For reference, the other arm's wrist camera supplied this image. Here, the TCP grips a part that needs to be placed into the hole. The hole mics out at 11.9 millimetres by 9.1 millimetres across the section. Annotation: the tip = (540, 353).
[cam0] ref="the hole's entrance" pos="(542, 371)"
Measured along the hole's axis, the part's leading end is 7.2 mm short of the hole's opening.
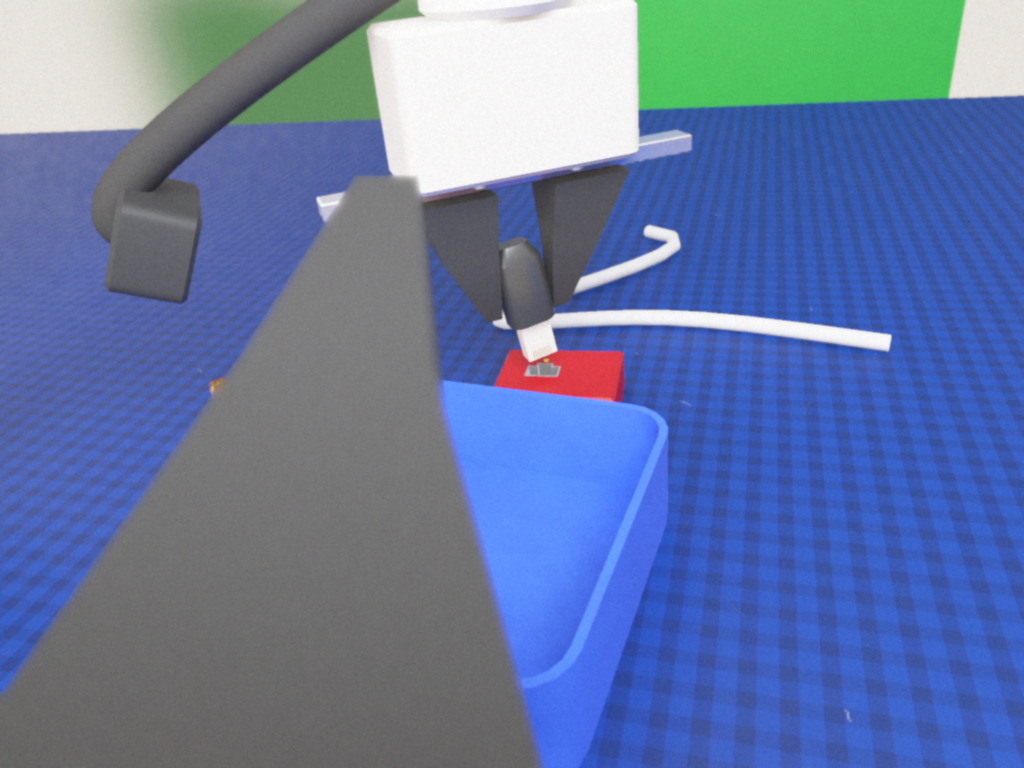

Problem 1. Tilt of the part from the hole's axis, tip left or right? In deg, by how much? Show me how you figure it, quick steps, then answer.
Tip at (540, 353)
30 mm back along its center line: (521, 283)
If it were straight, that would be at (534, 282)
The difference has a component of 13.3 px left
At about 2.69 px/mm, that's 13.3 / 2.69 = 4.9 mm
Its back end leans asin(4.9 / 30) = 9° that way, so its tip points right
=> 9° right
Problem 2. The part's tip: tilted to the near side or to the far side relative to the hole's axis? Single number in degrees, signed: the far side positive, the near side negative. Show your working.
Tip at (540, 353)
30 mm back along its center line: (521, 283)
If it were straight, that would be at (534, 282)
The difference has a component of 1.3 px to the far side
At about 1.05 px/mm, that's 1.3 / 1.05 = 1.2 mm
Its back end leans asin(1.2 / 30) = 2° that way, so its tip points to the near side
=> -2
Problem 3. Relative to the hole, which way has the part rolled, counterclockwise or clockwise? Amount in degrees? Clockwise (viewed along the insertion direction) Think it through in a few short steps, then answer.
Across its tip, its midline runs from (527, 359) to (553, 348)
Matched to the hole, that would run from (526, 355) to (554, 351)
So it's rolled about 32° counterclockwise
=> 32° counterclockwise
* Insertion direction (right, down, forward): [0.09, 0.87, 0.49]
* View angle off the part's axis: 65°
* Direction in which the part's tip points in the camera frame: [0.26, 0.86, 0.44]
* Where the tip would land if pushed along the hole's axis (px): (541, 370)
